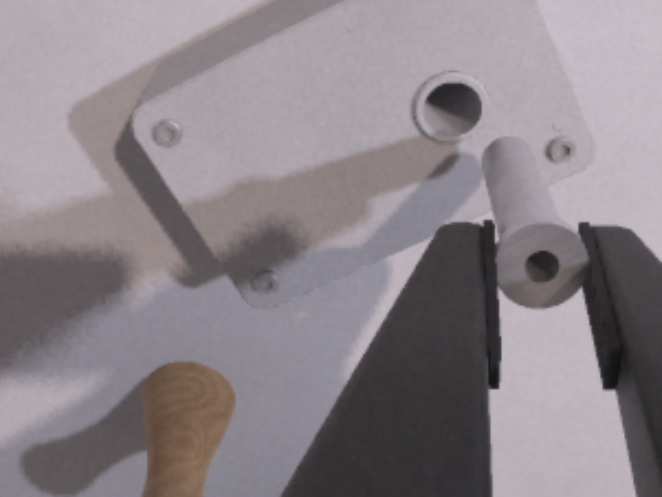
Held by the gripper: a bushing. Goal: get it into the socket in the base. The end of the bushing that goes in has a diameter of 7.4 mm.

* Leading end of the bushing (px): (508, 161)
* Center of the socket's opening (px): (452, 109)
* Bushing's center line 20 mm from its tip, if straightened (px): (535, 234)
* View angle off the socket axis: 23°
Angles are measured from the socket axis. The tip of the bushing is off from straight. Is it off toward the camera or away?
away
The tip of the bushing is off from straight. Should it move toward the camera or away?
toward
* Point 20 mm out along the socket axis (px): (470, 169)
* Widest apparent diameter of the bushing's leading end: 54 px
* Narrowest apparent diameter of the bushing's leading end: 50 px
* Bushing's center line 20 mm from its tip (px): (526, 217)
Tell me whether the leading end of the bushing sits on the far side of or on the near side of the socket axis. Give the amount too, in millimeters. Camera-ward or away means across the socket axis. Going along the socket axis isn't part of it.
5.3 mm to the far side
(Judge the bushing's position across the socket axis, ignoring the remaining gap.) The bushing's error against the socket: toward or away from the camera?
Away
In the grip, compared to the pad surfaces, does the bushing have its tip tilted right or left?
Left
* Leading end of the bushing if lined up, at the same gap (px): (462, 140)
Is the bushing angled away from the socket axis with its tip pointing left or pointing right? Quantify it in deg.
1° right
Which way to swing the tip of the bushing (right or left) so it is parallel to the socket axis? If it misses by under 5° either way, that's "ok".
ok
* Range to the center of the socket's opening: 13.5 cm
